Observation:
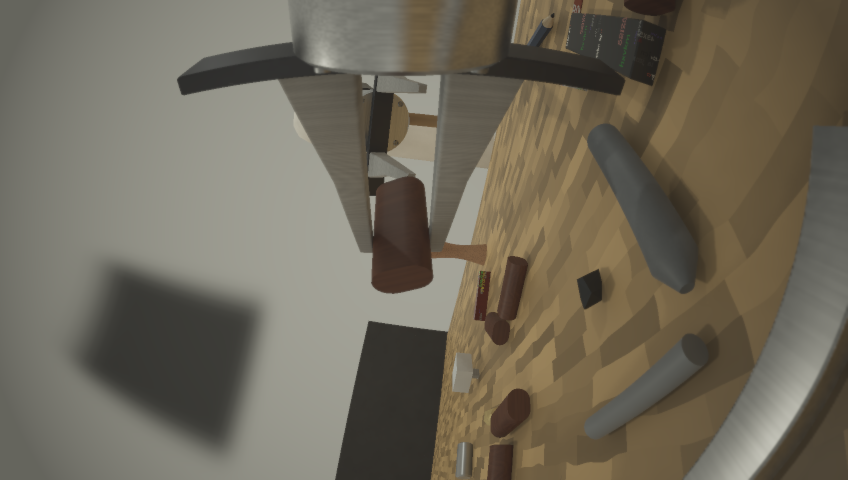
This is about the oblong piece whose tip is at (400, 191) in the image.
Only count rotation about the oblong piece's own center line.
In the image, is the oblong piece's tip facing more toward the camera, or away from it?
away

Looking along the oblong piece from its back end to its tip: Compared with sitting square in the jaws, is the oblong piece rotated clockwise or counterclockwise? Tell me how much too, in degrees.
21.5° counterclockwise

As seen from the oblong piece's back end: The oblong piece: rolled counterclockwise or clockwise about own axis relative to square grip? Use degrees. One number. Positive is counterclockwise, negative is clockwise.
21.5

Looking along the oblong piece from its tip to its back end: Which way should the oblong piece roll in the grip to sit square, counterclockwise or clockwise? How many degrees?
21.5° counterclockwise
